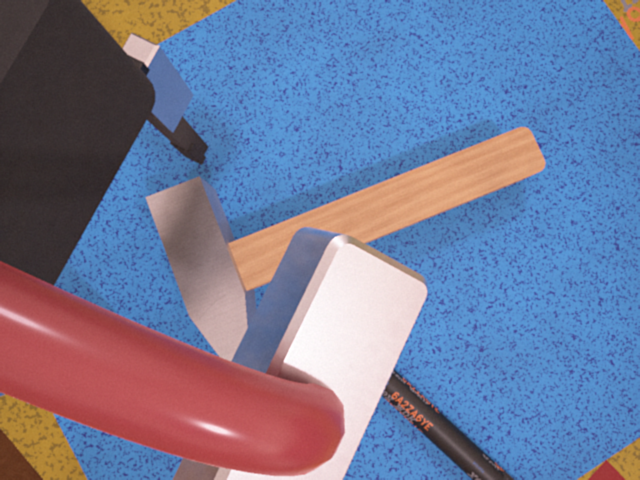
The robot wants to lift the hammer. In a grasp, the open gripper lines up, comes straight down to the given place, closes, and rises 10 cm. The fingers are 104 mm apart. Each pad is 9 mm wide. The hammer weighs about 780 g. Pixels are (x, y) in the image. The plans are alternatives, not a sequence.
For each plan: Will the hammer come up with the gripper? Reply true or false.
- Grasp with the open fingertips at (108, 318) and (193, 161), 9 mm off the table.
false
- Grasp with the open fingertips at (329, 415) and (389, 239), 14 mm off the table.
false
